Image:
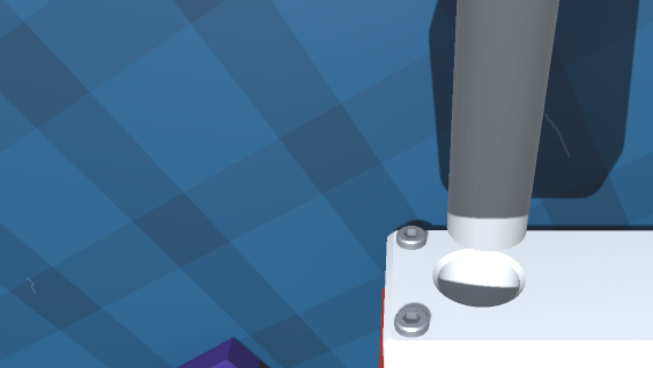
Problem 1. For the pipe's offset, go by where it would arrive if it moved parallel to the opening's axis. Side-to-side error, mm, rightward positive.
0.6 mm

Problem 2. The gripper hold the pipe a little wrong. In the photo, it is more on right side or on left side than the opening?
Right side

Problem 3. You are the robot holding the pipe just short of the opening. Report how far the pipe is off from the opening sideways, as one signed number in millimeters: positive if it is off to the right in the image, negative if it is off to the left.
+0.6 mm
